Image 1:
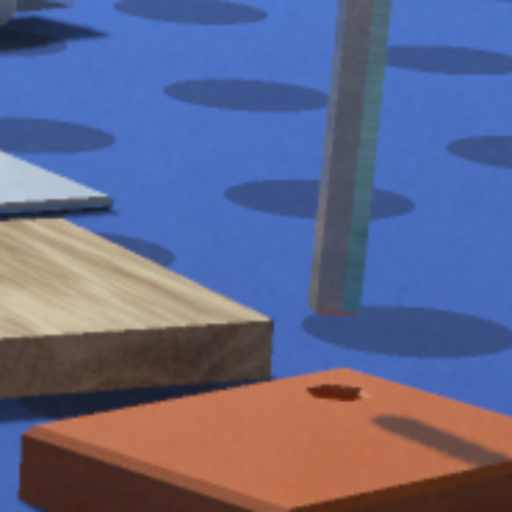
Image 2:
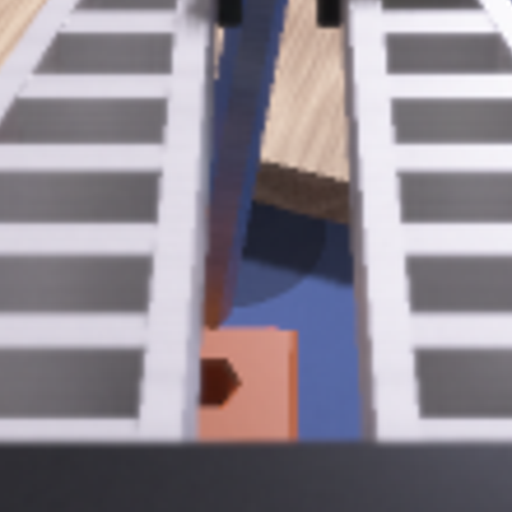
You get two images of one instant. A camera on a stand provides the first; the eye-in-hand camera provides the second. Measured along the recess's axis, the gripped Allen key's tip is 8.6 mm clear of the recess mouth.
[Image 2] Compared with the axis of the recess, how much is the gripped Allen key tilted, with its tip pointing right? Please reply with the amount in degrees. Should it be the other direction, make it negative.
-6.9

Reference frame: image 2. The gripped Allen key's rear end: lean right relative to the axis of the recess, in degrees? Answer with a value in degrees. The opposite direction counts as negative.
6.9
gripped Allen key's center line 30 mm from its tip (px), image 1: [362, 25]

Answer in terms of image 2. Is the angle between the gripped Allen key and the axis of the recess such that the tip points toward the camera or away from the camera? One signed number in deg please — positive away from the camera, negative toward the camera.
-3.5

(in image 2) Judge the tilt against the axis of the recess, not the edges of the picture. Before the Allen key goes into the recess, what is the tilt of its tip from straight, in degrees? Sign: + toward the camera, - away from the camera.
+3.5°

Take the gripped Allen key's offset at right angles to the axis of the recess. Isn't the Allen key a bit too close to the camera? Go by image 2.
No

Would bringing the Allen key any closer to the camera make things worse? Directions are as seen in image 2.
No
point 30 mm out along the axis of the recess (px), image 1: [358, 111]
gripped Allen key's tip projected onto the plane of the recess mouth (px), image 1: [328, 391]
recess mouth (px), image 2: [207, 382]
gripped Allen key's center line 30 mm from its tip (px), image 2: [247, 65]
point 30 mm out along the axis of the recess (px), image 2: [214, 152]
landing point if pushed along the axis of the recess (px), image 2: [201, 375]
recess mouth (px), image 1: [338, 392]
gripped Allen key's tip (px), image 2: [203, 313]
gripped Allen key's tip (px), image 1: [333, 312]

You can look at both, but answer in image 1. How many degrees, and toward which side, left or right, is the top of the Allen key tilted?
1.9 degrees, right

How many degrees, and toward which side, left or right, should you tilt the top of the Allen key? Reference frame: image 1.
1.9 degrees, left

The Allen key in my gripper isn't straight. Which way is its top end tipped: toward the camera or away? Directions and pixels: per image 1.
Away from the camera.
